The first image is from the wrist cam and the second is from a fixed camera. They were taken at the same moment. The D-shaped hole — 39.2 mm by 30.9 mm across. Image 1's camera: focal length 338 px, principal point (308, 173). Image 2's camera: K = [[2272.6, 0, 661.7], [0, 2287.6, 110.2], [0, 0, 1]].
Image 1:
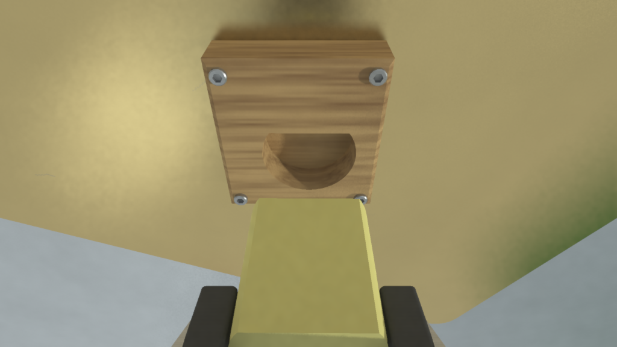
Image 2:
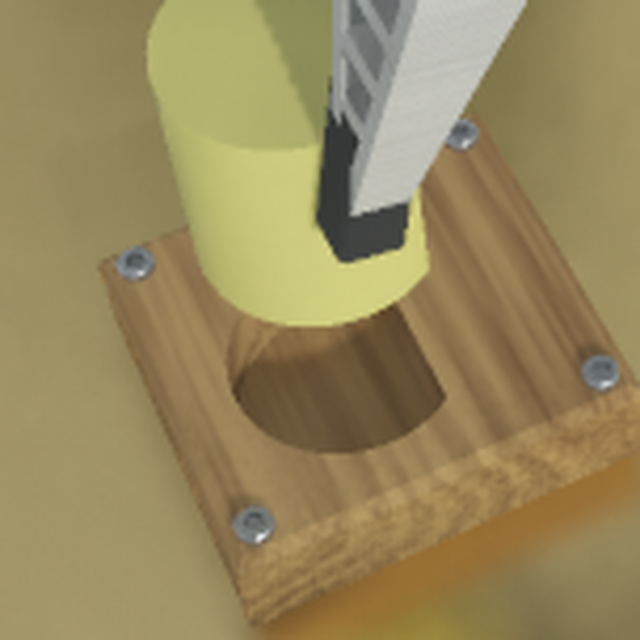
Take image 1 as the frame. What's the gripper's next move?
It's lined up and straight, so guide it straight in.
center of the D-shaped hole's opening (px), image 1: (309, 155)
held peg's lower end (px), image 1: (309, 221)
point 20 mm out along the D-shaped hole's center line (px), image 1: (309, 188)
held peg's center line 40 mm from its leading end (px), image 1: (308, 344)
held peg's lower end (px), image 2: (321, 221)
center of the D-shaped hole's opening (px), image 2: (345, 350)
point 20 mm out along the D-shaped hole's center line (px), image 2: (332, 280)
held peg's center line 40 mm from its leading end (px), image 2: (288, 49)
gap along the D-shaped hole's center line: 36 mm
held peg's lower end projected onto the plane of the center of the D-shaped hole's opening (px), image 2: (345, 350)
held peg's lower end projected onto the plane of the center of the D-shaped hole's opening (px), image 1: (309, 155)
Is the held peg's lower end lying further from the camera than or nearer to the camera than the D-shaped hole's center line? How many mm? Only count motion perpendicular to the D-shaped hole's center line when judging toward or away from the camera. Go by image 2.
0 mm
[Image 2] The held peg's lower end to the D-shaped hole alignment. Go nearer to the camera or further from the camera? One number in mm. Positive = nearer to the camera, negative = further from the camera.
0
